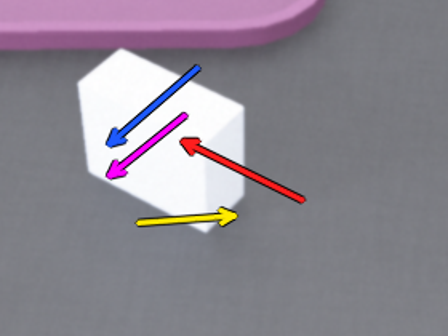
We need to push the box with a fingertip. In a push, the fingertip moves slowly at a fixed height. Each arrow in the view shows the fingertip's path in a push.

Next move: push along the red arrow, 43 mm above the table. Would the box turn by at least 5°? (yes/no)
yes

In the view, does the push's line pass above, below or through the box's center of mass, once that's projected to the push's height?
Below it

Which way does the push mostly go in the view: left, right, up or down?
left
